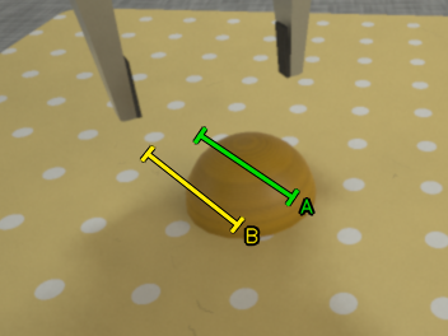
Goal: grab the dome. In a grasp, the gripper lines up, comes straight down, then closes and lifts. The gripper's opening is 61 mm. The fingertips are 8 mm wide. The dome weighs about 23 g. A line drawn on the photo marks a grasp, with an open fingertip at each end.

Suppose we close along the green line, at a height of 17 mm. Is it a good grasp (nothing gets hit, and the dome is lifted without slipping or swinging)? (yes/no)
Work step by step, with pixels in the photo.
Open fingertips: (200, 135) and (292, 197)
Way in: clear.
The fingers overlap it by 9 mm from their tips.
They meet a corner or a slope.
That's too steep for friction to hold.
Answer: no
